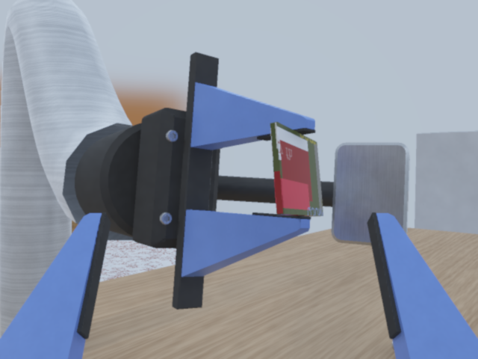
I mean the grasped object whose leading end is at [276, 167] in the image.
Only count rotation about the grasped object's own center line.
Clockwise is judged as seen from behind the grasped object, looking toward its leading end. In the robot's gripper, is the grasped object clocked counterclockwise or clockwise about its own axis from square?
Clockwise
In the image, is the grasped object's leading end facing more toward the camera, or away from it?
Toward
